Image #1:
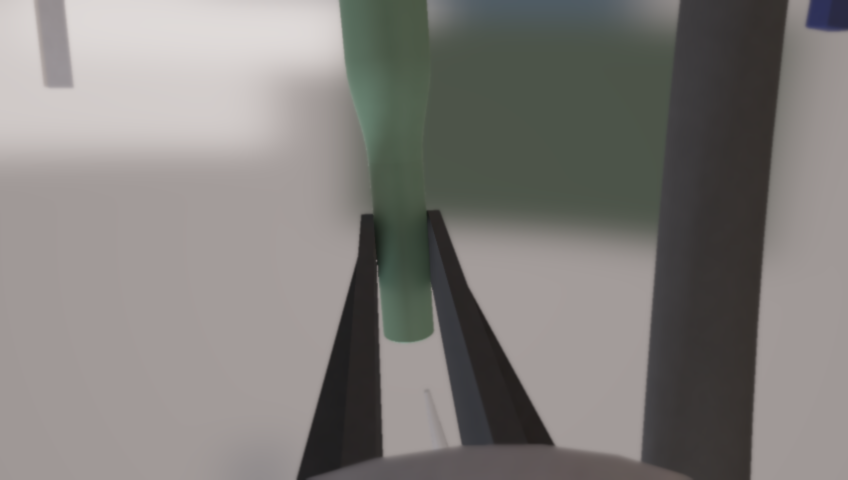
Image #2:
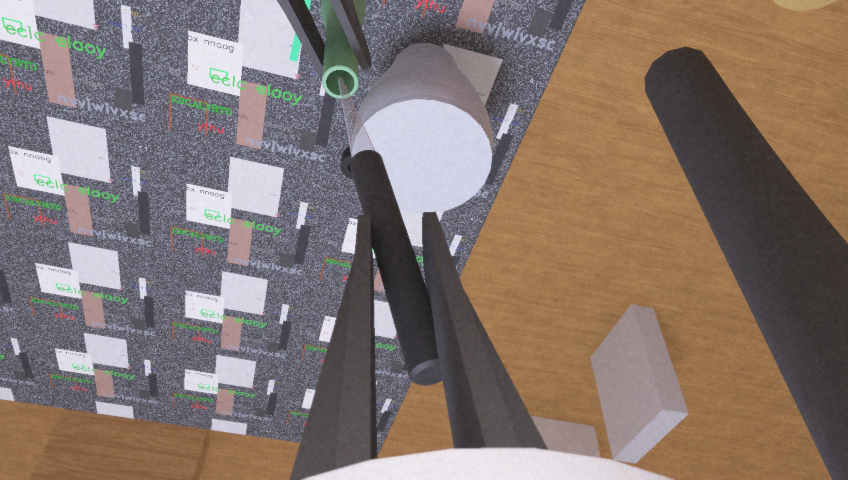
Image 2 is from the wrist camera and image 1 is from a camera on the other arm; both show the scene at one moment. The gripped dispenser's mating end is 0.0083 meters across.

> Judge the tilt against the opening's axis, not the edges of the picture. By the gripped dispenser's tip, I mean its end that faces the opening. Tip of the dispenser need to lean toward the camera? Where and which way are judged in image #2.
No
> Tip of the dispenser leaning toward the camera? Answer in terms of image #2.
Yes
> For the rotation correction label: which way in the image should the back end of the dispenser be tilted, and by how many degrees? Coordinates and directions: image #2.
Left, 10.7°
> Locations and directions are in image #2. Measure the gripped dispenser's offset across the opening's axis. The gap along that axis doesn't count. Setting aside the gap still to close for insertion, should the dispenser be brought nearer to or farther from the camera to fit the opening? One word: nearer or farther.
farther
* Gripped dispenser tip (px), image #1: (426, 390)
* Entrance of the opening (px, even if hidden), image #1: (408, 332)
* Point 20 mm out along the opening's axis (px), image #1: (413, 396)
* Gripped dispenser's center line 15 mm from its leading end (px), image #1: (437, 432)
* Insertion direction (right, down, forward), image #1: [-0.07, -0.96, -0.27]
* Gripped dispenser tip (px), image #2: (340, 79)
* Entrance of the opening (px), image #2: (340, 82)
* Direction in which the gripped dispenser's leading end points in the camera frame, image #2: [-0.26, -0.71, 0.66]
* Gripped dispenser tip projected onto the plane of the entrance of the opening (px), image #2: (340, 61)
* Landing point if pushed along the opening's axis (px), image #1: (423, 344)
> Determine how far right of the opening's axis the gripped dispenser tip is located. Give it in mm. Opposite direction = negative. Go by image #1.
+3.7
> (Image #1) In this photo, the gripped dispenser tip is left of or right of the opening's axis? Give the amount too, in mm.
Right, 3.7 mm
